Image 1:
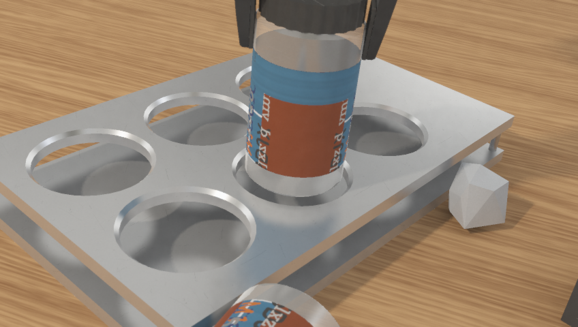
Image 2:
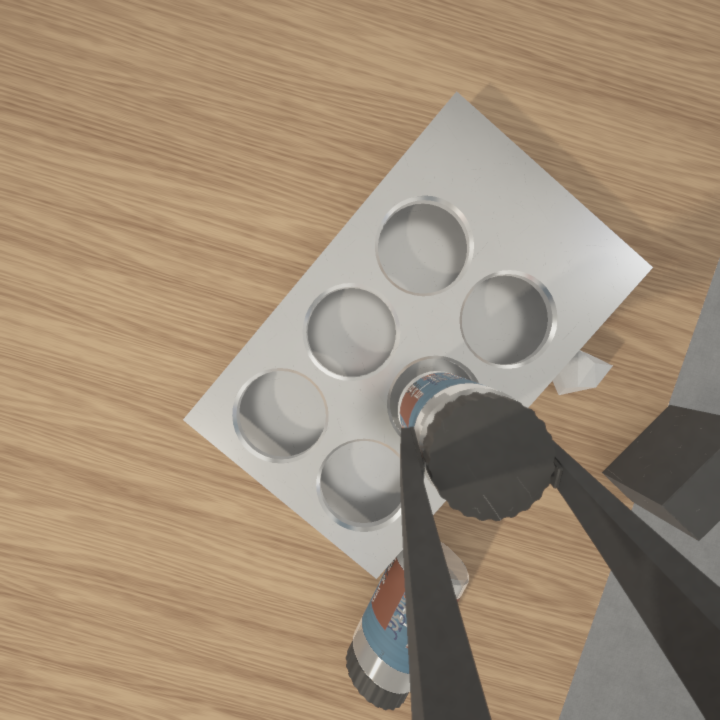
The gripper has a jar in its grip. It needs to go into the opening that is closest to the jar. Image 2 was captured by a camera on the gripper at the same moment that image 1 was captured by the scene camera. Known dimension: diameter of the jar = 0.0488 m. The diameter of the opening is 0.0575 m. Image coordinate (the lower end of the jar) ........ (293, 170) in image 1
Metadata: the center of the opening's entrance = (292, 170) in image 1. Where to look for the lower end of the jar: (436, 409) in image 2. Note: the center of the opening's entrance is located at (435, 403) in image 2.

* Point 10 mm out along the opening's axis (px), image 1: (294, 153)
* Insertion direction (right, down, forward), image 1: [-0.10, 0.84, 0.54]
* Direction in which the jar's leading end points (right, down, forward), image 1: [-0.10, 0.84, 0.54]
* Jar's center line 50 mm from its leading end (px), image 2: (458, 429)
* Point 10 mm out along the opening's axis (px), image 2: (438, 406)
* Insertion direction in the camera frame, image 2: [0.00, -0.06, 1.00]
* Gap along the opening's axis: 2 mm
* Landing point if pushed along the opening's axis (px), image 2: (435, 408)
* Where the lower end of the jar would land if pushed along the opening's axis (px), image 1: (293, 173)

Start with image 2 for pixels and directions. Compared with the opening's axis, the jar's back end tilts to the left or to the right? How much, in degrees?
0°

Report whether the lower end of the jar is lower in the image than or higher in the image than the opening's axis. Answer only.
Lower

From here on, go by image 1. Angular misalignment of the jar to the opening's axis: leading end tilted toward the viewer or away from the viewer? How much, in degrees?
0°
